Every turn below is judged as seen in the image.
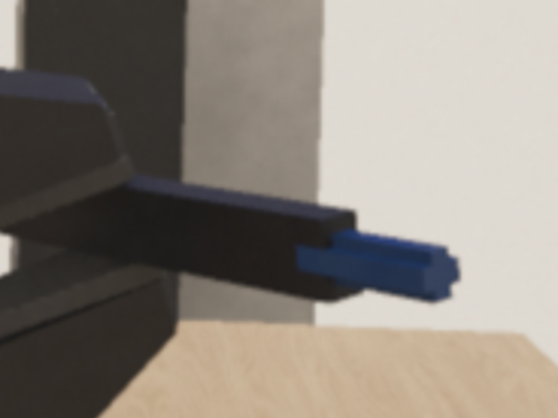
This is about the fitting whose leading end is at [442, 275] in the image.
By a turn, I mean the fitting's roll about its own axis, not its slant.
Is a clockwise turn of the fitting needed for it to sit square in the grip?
no
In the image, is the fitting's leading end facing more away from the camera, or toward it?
toward
